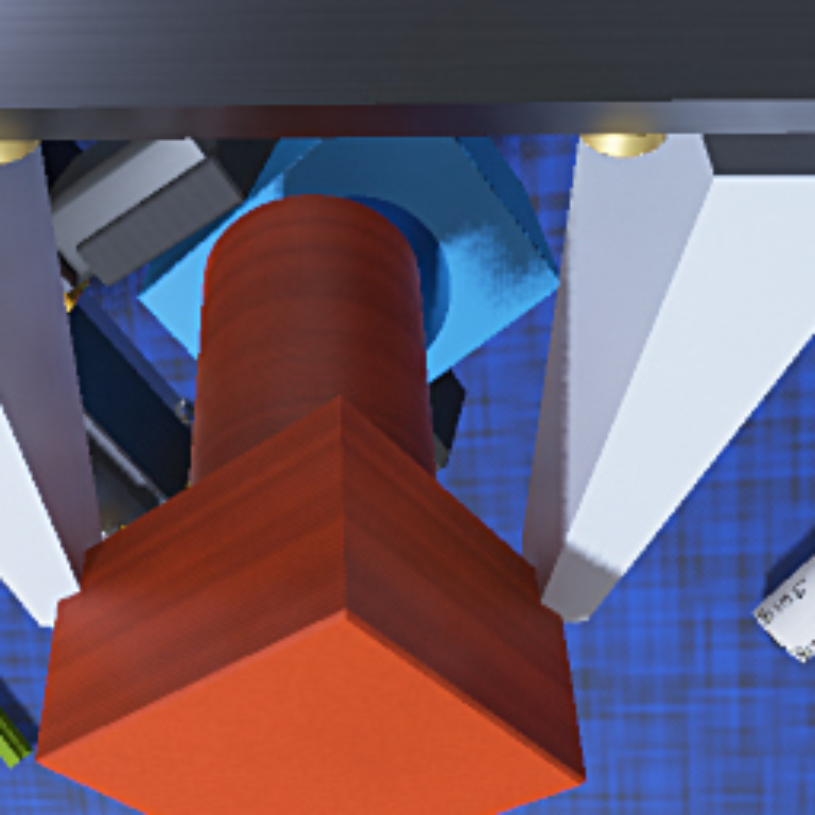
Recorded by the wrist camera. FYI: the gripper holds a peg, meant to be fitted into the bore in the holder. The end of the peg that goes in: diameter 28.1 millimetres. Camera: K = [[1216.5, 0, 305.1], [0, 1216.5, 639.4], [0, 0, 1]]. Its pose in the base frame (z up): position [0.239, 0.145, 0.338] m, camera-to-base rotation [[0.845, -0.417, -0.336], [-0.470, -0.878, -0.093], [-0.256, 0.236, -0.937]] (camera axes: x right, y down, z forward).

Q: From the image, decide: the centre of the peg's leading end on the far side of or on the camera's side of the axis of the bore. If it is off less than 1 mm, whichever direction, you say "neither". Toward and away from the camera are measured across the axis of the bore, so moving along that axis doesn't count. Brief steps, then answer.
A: Tip at [311, 280], bore at [353, 294]
Gap along the axis ≈ 16.7 mm
Pushed straight in, it lands at [312, 236]
Its miss has a component of 58.2 px towards the camera
Scale that way ≈ 6.84 px/mm
Offset = 58.2 / 6.84 = 8.5 mm
Answer: Camera's side
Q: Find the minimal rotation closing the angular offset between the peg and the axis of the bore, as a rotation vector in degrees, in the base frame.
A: [-16, 8, 4]
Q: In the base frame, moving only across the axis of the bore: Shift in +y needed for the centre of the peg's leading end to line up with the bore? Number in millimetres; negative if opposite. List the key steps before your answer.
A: Move right ≈ 5.8 mm, along [0.85, -0.47, -0.23]
Move away from the camera ≈ 8.5 mm, along [-0.52, -0.76, -0.38]
y: 5.8 × -0.47 + 8.5 × -0.76 = -9.2 mm
Answer: -9.2
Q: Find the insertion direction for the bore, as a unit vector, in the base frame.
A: [0.00, 0.45, -0.89]
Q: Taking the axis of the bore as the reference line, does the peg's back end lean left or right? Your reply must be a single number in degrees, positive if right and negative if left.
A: 1
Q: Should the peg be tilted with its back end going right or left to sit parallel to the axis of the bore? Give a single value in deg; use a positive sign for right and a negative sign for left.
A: -1
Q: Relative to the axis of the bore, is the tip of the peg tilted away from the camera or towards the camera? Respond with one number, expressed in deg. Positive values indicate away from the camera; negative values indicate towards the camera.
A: -18
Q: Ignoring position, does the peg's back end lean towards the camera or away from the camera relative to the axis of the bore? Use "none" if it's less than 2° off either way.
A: Away
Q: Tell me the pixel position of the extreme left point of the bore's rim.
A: [256, 295]
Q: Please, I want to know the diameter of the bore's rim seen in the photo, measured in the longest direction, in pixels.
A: 195 px
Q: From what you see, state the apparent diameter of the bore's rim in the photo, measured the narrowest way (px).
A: 186 px
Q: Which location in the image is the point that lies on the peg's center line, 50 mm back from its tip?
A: [313, 586]
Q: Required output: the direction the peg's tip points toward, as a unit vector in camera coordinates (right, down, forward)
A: [0.00, -0.82, 0.57]
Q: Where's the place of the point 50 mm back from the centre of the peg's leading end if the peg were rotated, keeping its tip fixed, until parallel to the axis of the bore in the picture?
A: [304, 469]
